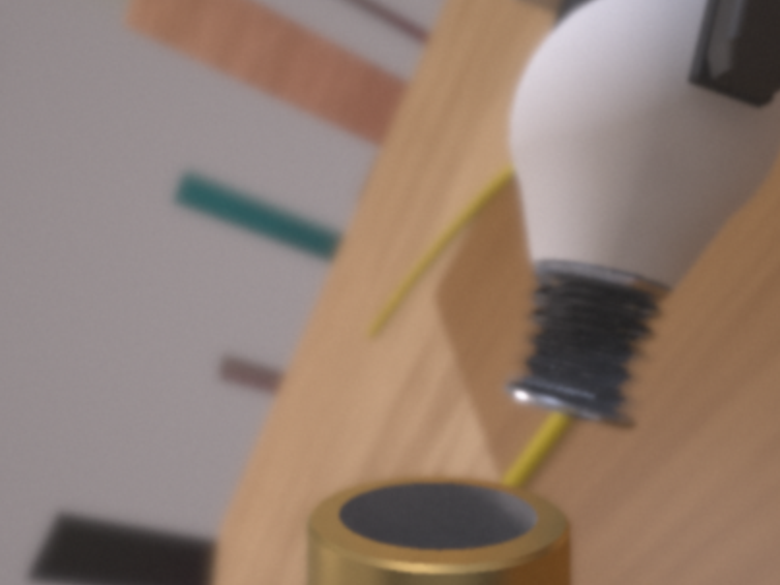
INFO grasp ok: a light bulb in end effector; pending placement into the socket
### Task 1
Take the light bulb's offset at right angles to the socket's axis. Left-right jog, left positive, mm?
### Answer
13.3 mm

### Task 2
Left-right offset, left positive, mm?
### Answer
-13.3 mm

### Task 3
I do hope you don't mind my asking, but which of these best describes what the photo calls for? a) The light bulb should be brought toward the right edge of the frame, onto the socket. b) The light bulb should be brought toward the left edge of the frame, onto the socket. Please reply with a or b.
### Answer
b

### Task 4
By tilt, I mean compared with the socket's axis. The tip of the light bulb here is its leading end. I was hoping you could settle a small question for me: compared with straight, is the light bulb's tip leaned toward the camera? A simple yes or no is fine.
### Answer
Yes

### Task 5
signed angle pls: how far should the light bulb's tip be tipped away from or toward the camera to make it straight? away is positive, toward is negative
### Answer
+2.9°

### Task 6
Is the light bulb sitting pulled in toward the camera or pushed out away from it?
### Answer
Pushed out away from the camera, 21.7 mm.

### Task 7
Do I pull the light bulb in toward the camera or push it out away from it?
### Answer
Pull it in toward the camera, 21.7 mm.

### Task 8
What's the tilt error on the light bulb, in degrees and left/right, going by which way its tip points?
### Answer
14.4° left

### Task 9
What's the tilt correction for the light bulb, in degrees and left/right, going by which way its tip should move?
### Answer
14.4° right

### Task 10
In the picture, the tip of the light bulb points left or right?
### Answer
left
